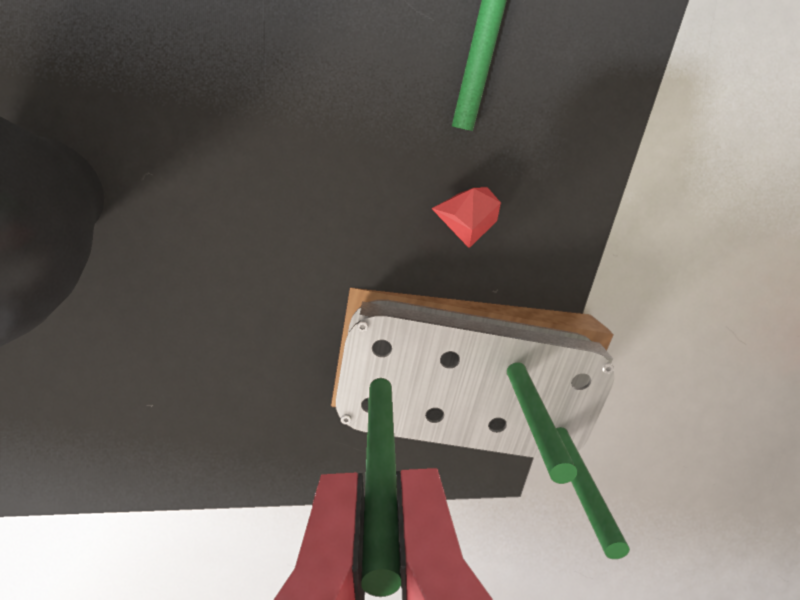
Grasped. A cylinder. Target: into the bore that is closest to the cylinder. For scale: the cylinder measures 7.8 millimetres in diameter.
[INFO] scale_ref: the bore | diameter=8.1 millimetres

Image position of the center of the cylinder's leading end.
(380, 387)
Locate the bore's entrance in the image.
(381, 348)
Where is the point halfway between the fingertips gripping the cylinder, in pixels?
(381, 502)
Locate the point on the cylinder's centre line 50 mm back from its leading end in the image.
(381, 505)
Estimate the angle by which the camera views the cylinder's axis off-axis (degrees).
33°
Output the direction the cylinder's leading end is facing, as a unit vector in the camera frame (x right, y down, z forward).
[-0.04, -0.36, 0.93]
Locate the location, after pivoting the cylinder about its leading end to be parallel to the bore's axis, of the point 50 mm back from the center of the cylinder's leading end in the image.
(372, 510)
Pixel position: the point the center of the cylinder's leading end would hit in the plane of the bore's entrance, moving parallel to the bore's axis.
(383, 351)
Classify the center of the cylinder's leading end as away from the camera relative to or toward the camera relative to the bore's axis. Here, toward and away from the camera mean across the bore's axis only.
Away
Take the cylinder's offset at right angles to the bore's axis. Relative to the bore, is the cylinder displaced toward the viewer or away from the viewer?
Away from the viewer
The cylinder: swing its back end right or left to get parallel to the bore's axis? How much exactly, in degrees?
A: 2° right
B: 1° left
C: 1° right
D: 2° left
D
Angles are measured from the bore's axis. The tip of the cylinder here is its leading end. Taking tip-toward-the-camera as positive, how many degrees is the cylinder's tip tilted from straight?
-2 degrees
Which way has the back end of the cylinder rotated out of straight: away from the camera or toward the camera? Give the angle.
Toward the camera, 2°
